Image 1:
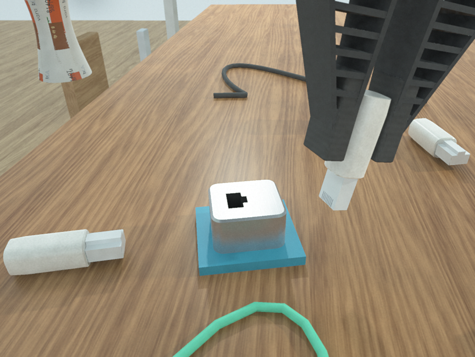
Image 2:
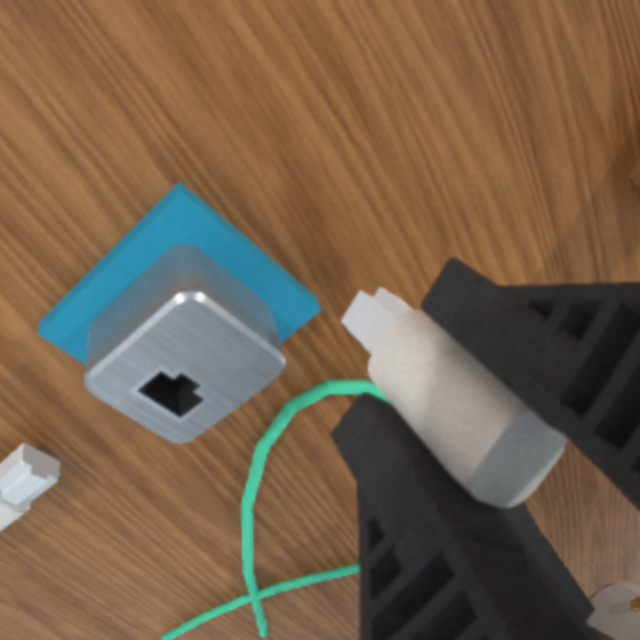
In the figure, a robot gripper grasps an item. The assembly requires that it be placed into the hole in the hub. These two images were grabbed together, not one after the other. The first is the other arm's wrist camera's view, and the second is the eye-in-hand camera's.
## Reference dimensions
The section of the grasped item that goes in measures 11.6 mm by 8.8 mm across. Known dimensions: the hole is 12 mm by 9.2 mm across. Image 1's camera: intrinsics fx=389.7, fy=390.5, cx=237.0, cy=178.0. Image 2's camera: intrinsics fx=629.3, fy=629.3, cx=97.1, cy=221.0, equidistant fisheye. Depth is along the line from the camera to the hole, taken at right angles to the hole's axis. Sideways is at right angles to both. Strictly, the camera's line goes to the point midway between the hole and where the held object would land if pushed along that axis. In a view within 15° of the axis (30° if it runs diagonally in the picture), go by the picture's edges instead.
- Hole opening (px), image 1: (234, 200)
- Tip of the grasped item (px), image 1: (332, 203)
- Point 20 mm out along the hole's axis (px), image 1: (233, 160)
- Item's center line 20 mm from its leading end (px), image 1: (347, 159)
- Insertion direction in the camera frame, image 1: [0.02, 0.85, 0.53]
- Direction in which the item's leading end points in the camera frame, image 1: [-0.20, 0.89, 0.41]
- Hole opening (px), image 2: (171, 395)
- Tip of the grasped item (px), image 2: (372, 317)
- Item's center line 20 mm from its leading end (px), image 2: (425, 367)
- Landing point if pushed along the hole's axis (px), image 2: (367, 306)
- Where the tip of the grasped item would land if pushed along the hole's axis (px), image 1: (331, 210)
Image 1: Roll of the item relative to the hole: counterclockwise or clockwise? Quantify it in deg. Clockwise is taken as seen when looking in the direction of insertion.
12° counterclockwise
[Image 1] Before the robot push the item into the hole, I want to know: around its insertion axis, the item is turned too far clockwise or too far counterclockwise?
Too far counterclockwise
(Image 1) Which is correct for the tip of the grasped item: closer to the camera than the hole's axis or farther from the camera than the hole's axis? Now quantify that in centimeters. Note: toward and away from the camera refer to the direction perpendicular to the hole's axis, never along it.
0.3 cm closer
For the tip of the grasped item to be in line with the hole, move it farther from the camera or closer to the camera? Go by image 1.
Farther
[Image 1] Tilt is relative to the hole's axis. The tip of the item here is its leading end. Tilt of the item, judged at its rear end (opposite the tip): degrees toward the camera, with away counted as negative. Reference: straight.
-8°
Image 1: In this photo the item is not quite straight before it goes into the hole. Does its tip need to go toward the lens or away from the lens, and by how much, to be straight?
Away from the lens, 8°
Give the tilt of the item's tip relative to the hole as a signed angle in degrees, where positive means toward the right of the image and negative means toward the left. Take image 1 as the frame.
-12°
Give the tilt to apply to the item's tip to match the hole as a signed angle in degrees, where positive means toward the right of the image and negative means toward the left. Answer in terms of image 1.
+12°
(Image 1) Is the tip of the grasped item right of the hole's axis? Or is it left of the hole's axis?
Right
